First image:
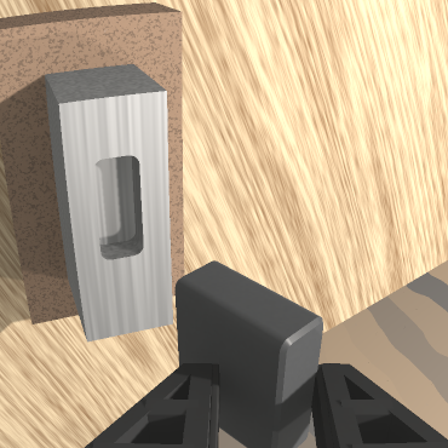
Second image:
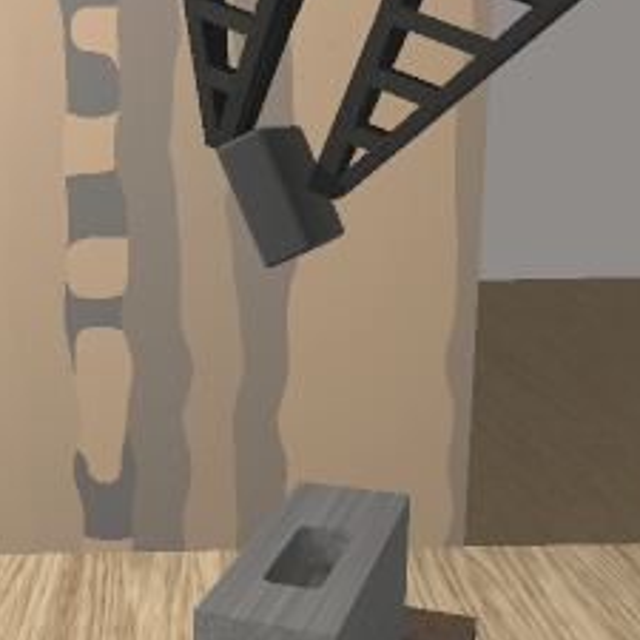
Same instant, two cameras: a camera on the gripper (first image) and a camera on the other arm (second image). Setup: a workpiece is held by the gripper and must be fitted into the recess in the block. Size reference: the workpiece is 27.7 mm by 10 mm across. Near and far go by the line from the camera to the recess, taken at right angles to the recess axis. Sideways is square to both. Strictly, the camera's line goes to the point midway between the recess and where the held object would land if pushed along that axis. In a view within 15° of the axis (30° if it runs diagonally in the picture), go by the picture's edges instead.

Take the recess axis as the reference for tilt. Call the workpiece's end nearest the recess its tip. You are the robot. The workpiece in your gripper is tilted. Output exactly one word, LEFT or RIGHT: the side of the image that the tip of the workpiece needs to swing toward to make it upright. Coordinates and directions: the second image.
LEFT
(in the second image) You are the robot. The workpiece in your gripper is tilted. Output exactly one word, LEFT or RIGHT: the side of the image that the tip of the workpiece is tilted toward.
RIGHT
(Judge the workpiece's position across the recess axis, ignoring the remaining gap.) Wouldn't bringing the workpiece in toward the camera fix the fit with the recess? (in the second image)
No
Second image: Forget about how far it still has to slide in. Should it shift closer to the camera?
No
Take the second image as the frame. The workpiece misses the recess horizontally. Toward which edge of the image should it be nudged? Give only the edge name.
right
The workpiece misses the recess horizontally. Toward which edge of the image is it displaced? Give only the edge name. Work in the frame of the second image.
left
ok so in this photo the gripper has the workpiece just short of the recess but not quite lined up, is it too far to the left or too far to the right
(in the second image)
too far to the left
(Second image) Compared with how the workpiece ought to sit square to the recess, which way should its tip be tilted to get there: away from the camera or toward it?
Away from the camera
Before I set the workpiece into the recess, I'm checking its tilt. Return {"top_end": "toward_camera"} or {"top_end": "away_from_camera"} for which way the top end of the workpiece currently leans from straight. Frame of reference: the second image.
{"top_end": "away_from_camera"}
